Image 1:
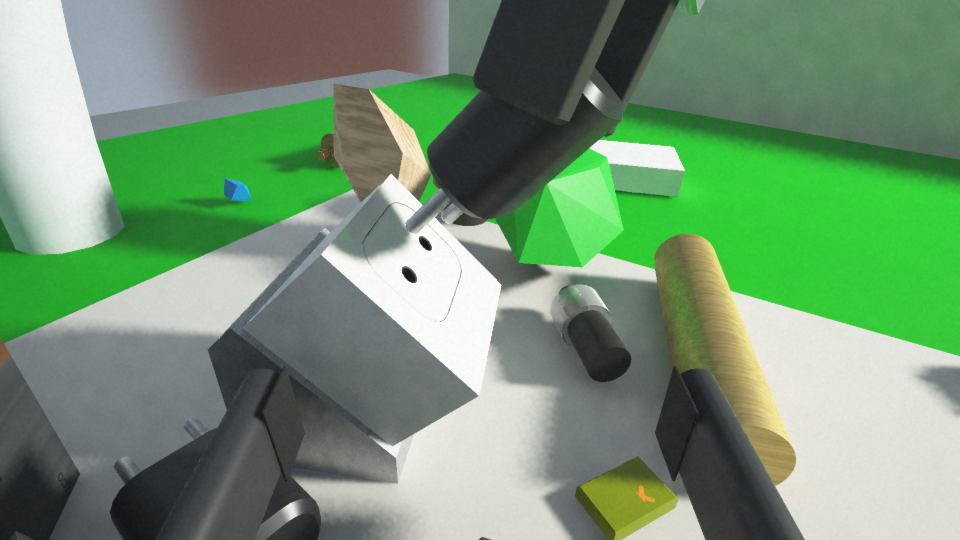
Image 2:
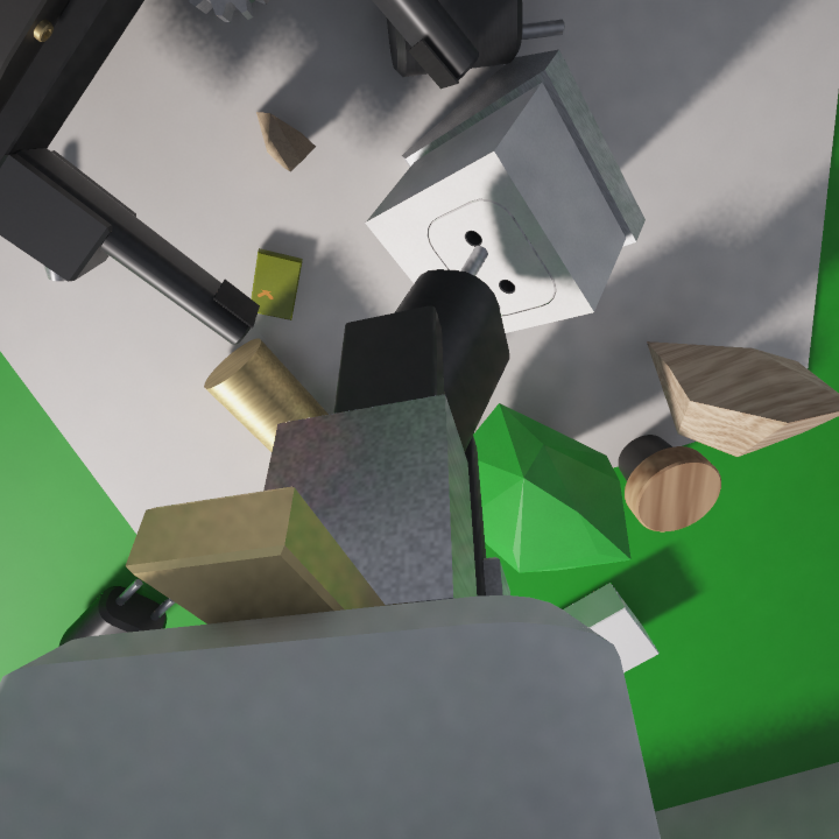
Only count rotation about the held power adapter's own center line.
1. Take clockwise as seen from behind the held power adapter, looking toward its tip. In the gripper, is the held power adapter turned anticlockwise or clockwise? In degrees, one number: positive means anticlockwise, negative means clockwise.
2
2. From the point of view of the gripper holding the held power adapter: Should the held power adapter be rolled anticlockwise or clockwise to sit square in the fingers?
Clockwise
